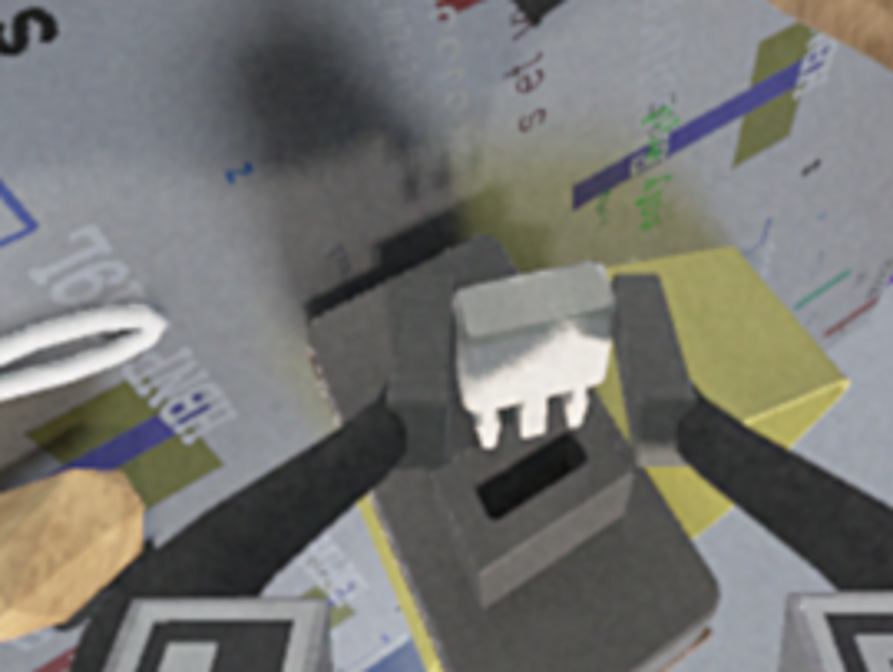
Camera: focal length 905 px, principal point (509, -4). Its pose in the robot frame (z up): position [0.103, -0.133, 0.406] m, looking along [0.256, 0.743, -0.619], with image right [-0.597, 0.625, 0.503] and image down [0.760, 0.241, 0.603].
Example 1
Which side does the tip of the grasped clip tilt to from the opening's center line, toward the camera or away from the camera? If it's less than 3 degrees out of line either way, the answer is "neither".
neither
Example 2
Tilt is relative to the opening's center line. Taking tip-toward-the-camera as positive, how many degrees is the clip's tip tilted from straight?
2 degrees
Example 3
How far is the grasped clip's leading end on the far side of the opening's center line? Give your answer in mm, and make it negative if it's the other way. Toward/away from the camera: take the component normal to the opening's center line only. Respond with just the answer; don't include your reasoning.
6
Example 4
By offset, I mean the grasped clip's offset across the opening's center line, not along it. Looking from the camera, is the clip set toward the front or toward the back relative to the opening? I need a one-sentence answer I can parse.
It is set toward the back.
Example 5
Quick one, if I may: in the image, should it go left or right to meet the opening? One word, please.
right
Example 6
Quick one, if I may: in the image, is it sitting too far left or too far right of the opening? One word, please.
left
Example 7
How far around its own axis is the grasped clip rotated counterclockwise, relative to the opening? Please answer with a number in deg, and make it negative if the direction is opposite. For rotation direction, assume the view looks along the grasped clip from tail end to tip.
-17
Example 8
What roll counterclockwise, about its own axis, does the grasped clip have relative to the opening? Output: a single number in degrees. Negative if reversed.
-17
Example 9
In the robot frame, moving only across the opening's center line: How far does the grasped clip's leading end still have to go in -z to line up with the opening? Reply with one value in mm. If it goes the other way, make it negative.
-5
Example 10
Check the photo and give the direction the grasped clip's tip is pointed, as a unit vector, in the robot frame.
[0.74, 0.67, 0.02]
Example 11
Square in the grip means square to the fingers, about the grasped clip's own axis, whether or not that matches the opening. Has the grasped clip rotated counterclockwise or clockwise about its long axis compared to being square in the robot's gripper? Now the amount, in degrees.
counterclockwise, 13 degrees
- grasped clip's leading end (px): (528, 418)
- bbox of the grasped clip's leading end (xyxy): [476, 390, 580, 448]
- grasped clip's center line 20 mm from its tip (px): (531, 364)
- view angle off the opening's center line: 18 degrees
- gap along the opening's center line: 9 mm
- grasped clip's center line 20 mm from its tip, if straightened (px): (529, 368)
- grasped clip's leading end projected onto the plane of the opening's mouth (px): (527, 438)
